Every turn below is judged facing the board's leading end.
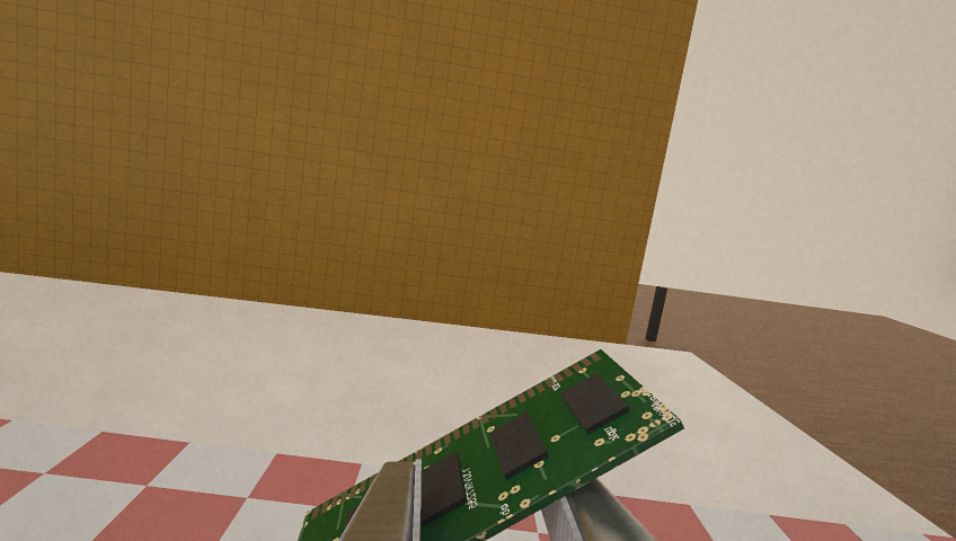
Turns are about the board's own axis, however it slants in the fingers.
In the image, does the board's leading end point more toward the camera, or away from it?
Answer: away
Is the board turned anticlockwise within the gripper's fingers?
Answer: no
